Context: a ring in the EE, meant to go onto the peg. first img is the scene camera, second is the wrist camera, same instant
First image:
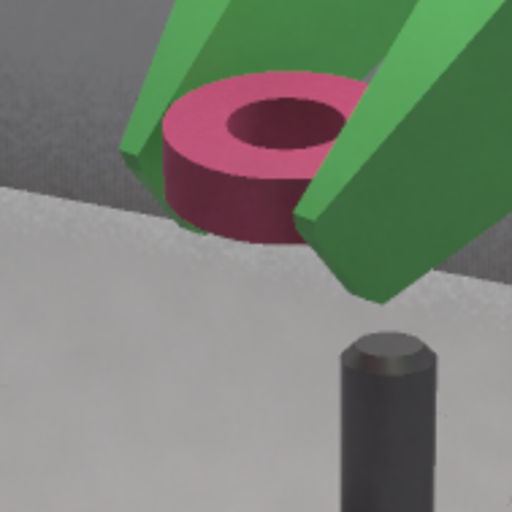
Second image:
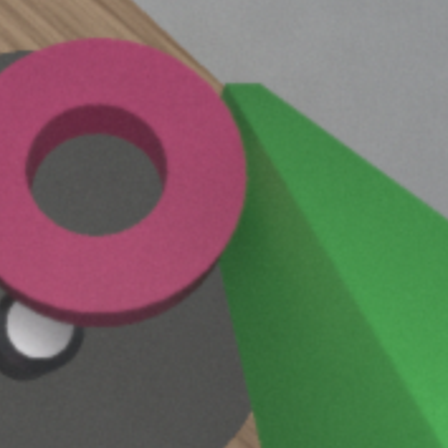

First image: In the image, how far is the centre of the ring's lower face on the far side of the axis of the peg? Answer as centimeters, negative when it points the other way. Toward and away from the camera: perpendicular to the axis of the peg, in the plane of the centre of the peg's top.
-0.50
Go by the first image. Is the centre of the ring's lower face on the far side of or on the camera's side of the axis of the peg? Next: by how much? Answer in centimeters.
camera's side, 0.50 cm
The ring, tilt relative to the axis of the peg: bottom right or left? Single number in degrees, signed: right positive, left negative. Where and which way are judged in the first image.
-1
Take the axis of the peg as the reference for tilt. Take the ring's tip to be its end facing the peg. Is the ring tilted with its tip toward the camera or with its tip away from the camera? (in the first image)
It's tilted 9° with its tip away from the camera.
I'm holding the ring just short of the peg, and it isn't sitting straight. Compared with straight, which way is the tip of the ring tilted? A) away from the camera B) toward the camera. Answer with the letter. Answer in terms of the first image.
A
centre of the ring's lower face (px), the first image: (286, 188)
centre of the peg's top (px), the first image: (388, 344)
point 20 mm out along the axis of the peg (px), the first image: (390, 210)
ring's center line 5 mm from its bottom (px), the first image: (286, 156)
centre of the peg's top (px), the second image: (40, 324)
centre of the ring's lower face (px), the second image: (96, 194)
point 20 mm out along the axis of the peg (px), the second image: (50, 311)
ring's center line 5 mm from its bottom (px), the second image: (96, 181)
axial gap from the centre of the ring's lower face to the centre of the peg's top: 2.49 cm
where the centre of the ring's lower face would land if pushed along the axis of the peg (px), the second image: (76, 229)
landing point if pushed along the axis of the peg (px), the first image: (286, 356)
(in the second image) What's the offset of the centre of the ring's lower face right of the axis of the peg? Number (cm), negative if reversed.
0.57
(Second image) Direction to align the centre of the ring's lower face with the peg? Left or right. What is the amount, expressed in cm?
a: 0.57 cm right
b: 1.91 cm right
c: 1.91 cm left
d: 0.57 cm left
d
